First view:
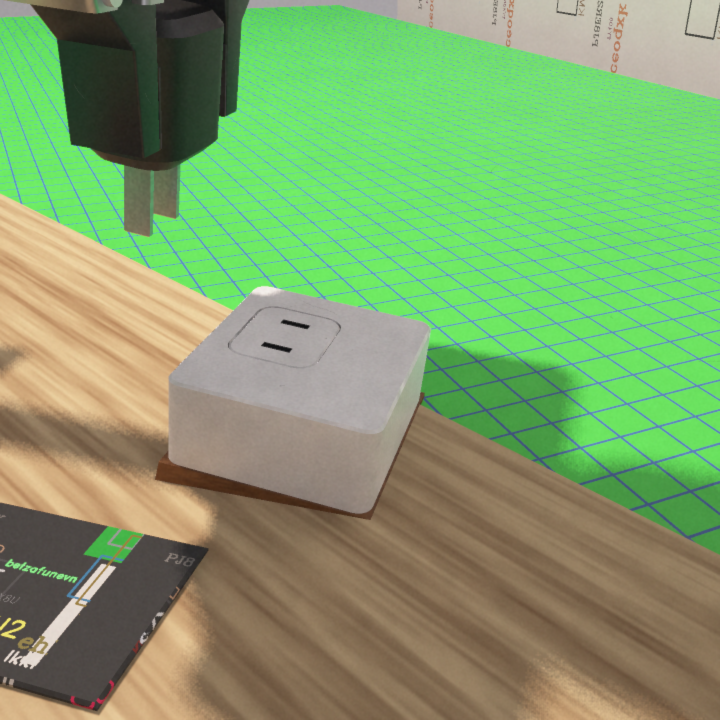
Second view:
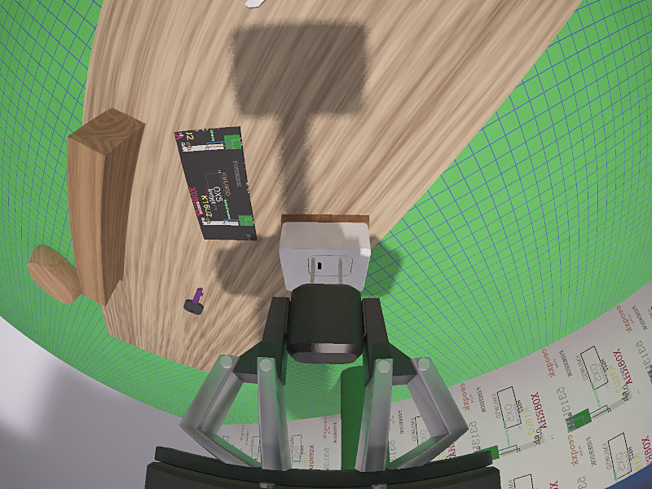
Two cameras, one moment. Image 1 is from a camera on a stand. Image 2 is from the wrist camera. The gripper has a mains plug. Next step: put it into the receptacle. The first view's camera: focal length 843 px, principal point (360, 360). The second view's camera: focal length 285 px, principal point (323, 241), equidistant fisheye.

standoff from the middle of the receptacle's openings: 21.6 mm
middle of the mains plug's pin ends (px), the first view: (152, 224)
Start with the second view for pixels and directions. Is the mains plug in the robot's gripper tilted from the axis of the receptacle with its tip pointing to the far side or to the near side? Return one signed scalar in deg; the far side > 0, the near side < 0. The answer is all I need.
-2.1
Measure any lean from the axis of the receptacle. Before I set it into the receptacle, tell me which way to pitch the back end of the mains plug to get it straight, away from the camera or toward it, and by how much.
Toward the camera by 2.1°
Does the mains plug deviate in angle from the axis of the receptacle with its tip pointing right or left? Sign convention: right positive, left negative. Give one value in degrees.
0.5
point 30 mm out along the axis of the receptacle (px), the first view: (295, 215)
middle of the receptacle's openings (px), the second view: (330, 266)
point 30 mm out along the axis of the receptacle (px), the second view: (329, 309)
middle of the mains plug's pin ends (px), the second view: (326, 261)
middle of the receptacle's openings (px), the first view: (286, 335)
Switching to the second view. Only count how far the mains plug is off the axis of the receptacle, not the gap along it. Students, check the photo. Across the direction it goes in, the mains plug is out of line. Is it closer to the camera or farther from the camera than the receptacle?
Closer
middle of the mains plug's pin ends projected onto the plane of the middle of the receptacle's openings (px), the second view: (327, 228)
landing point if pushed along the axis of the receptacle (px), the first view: (153, 308)
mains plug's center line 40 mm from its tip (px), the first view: (155, 43)
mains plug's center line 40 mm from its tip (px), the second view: (325, 342)
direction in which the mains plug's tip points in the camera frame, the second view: [0.02, -0.78, 0.63]
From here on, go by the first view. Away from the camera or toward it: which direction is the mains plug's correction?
Toward the camera.
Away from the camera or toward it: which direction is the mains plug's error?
Away from the camera.
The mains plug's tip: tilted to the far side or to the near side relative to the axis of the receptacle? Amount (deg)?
far side, 1.3 degrees
